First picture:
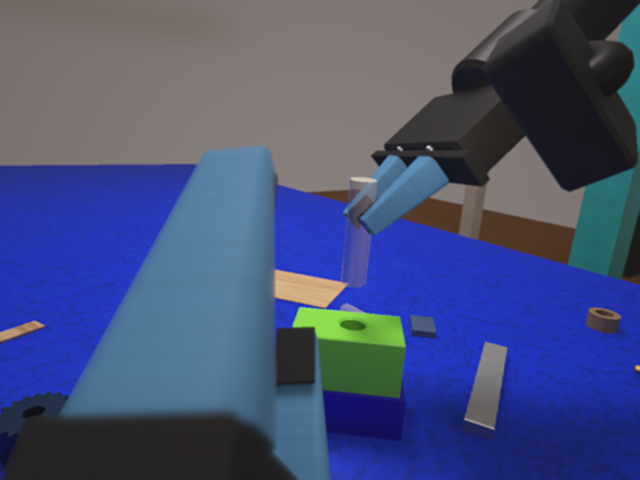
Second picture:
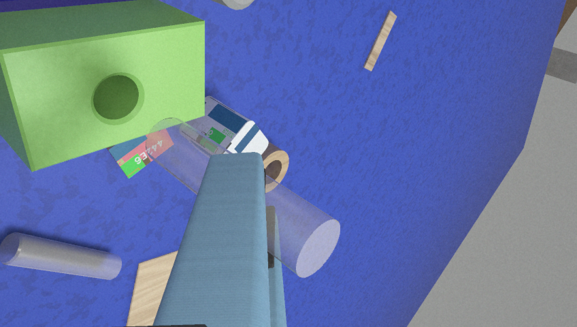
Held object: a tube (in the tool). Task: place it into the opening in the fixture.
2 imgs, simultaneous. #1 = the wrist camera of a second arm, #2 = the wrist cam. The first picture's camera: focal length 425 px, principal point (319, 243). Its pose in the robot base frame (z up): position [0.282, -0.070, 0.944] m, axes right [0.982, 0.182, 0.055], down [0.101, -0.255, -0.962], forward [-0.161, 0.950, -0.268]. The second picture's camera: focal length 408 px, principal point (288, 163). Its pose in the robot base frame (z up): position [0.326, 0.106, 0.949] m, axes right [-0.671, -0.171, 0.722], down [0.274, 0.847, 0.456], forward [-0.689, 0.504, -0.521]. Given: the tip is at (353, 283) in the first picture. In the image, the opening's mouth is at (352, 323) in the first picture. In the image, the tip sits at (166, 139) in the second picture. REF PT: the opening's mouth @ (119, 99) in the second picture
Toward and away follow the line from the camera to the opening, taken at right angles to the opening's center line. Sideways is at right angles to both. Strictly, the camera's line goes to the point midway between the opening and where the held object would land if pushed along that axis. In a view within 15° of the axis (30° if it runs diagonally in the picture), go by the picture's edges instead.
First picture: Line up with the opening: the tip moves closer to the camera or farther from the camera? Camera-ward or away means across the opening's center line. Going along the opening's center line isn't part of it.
closer

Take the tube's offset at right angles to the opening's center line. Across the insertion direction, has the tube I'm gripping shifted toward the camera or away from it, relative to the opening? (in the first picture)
It has shifted away from the camera.

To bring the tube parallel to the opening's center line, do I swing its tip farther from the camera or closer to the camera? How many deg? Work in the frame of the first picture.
3° closer

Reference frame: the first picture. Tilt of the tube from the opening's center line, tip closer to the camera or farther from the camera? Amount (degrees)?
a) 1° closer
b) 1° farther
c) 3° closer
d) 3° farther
d

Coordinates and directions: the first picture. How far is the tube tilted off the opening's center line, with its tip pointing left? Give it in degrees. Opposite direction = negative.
1
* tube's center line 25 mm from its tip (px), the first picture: (357, 243)
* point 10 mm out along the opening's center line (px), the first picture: (354, 308)
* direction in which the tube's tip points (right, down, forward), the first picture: [-0.07, 0.95, 0.31]
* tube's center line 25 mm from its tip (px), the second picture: (215, 174)
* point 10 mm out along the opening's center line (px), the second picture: (134, 111)
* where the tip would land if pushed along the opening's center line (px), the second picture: (125, 108)
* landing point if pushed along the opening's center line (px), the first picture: (350, 320)
